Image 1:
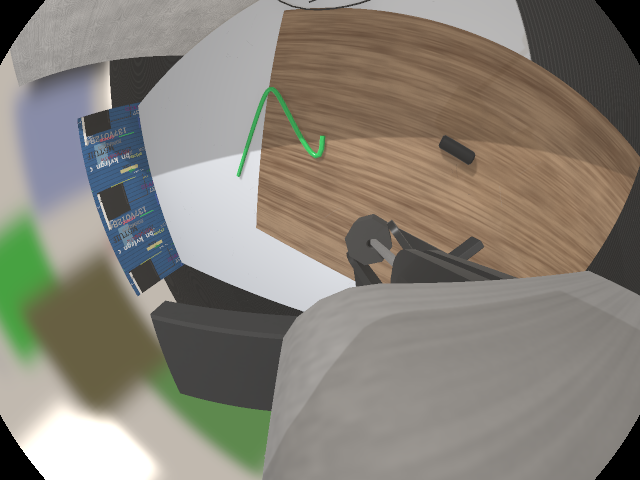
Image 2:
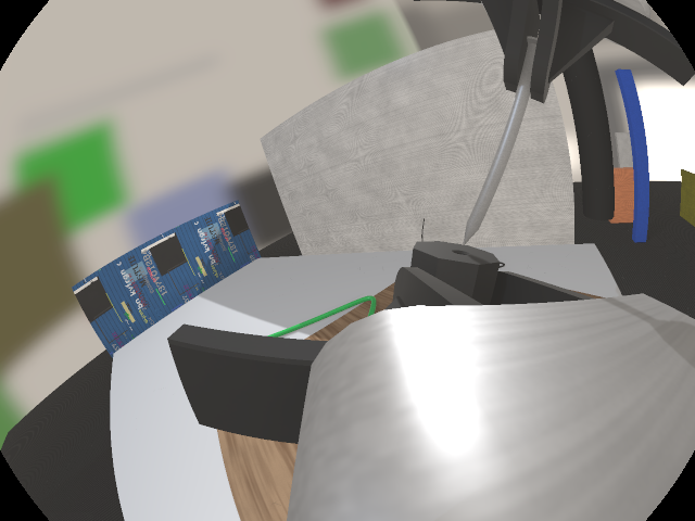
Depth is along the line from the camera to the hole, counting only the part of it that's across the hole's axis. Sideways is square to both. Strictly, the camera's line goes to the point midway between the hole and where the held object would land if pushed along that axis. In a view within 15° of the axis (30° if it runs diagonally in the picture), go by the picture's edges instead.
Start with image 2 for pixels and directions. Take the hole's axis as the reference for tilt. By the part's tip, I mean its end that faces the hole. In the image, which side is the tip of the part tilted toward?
Left
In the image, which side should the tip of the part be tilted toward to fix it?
Right
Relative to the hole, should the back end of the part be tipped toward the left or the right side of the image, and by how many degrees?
Toward the left side, 18 degrees
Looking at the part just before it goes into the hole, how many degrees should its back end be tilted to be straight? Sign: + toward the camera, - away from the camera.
-4°
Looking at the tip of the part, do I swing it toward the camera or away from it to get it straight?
Toward
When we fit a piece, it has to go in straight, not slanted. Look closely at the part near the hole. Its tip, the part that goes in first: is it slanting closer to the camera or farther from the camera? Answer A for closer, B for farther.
B
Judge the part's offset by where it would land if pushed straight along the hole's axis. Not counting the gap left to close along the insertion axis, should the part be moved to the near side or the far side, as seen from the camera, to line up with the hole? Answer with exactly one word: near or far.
near
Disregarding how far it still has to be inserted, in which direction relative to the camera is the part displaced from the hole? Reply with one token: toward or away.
away
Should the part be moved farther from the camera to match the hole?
No
